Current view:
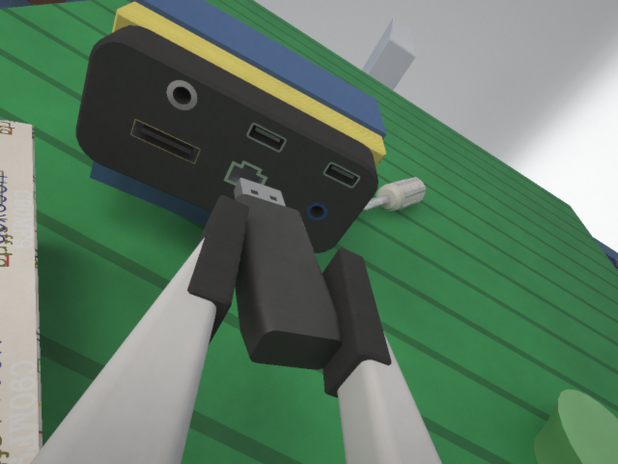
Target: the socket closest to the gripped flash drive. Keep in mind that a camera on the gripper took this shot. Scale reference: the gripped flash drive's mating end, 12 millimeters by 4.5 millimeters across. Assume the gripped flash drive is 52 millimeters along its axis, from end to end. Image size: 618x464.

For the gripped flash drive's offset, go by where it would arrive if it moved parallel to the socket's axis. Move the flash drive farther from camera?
Yes
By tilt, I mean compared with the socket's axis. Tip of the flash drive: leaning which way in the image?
Left
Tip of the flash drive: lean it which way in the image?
Right
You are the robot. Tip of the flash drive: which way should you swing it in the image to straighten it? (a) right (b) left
a
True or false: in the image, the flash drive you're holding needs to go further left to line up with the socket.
True
